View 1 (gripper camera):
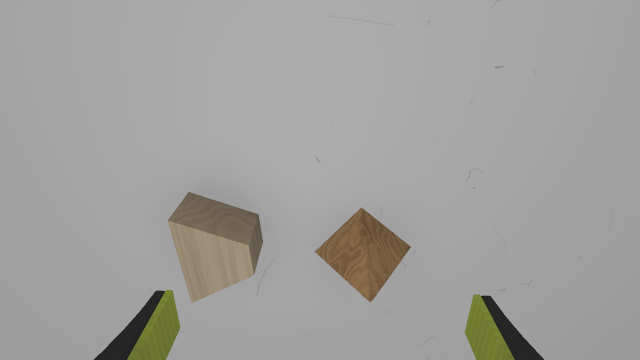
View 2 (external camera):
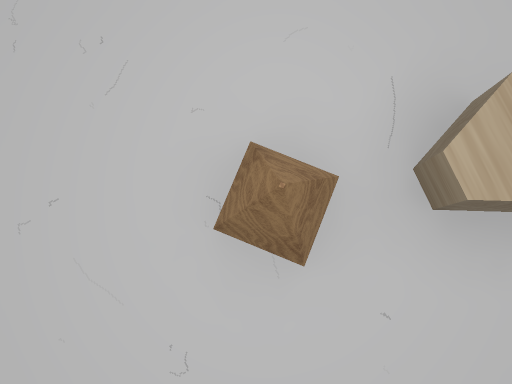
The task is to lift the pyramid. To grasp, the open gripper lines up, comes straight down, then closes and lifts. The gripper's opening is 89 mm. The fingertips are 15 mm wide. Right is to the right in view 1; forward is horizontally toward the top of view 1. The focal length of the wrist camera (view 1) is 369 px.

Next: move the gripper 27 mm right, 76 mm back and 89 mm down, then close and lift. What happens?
It slips out of the fingers as they lift.

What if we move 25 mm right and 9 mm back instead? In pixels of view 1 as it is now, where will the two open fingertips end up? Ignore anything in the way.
(259, 330) and (542, 335)

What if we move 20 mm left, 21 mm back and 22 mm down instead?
(155, 308) and (386, 311)

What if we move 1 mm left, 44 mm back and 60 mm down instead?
(232, 286) and (408, 289)
